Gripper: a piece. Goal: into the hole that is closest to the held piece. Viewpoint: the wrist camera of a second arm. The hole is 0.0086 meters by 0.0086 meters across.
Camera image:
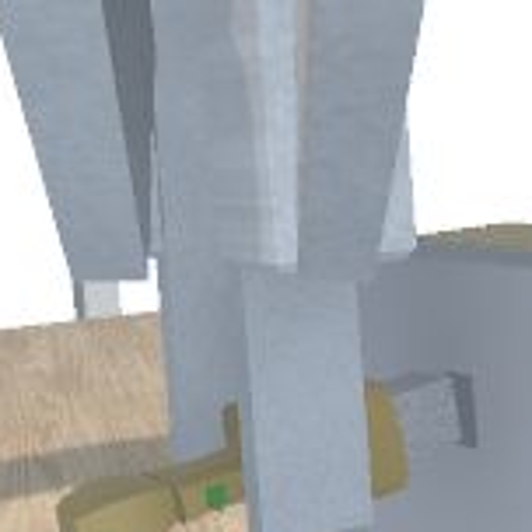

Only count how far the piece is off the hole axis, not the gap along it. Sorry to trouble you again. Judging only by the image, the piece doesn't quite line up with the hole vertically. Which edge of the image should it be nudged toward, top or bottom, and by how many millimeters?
Bottom, 1 mm

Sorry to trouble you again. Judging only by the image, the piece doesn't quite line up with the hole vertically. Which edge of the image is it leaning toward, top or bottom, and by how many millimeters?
Top, 1 mm

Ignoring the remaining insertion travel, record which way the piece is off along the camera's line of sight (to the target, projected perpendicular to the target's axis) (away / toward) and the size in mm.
Away, 2 mm

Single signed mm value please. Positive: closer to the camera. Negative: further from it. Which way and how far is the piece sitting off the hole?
-2

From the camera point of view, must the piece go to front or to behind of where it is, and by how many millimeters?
To front, 2 mm

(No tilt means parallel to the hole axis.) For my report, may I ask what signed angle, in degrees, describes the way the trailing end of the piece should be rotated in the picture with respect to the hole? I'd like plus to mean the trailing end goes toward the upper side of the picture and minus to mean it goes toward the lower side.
+7°

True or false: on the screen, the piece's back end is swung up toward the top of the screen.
False
